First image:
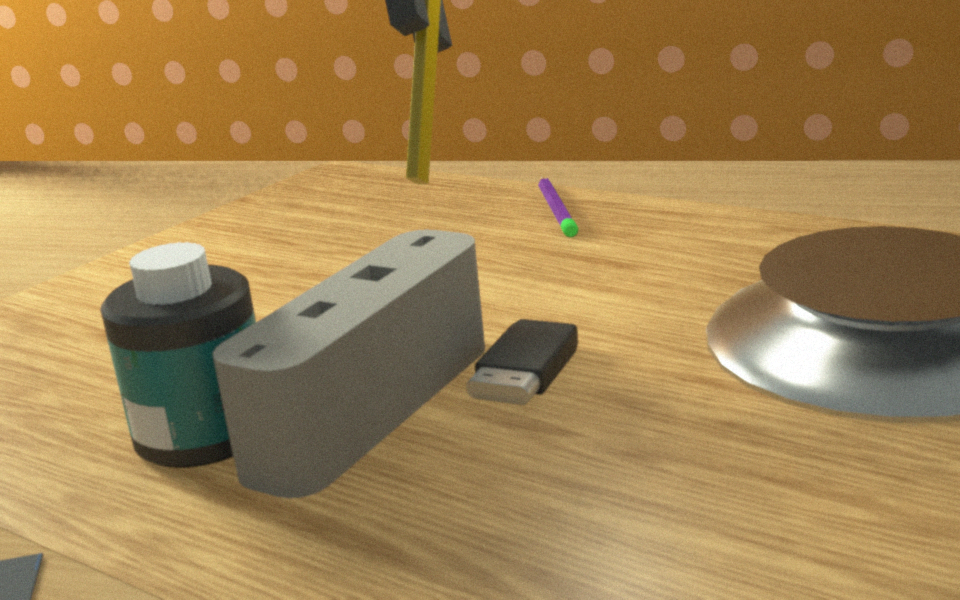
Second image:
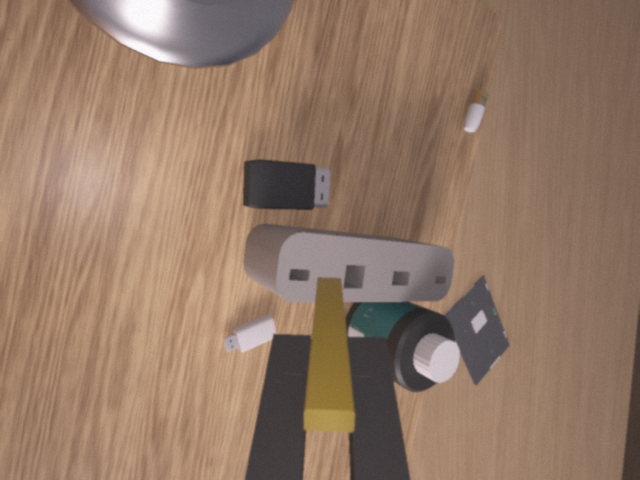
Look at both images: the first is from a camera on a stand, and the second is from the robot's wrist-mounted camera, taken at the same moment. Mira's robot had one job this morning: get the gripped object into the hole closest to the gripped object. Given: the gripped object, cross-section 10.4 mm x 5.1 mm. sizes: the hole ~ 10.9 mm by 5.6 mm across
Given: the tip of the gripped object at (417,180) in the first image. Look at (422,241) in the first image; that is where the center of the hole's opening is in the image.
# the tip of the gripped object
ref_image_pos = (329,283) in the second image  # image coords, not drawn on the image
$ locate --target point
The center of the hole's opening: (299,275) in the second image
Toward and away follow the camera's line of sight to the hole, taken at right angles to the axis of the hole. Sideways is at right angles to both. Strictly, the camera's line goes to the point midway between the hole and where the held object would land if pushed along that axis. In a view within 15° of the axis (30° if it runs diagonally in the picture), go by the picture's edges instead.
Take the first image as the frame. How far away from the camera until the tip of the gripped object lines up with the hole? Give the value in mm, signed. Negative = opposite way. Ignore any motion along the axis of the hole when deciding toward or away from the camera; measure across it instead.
2.0
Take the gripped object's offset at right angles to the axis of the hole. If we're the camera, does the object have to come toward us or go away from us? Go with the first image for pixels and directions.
away from us
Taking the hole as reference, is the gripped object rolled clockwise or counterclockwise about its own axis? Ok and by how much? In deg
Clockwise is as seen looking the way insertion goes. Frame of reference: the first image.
counterclockwise, 8°
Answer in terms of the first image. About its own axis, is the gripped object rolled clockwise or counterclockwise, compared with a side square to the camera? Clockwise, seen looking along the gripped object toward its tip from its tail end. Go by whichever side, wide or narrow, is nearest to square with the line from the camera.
clockwise
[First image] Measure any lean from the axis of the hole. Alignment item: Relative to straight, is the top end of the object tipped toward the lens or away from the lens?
The top end is tipped 31° away from the lens.
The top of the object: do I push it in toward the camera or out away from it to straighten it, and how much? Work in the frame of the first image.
In toward the camera, 31 degrees
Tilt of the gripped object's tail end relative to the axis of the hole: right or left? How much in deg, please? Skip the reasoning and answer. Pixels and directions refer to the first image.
right, 10°
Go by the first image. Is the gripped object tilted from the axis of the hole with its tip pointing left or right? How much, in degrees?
left, 10°
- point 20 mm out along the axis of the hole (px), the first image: (416,190)
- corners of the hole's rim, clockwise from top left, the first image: (408,245), (424,235), (436,237), (421,247)
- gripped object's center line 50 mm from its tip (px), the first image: (425,50)
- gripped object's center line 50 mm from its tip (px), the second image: (329,335)
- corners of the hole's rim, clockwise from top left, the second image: (290,268), (310,269), (308,281), (288,280)
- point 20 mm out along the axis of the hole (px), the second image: (320,284)
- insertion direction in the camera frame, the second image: [-0.51, -0.13, 0.85]
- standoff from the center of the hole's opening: 24.2 mm
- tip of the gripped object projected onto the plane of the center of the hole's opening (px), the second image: (302,271)
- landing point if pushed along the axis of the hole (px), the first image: (424,242)
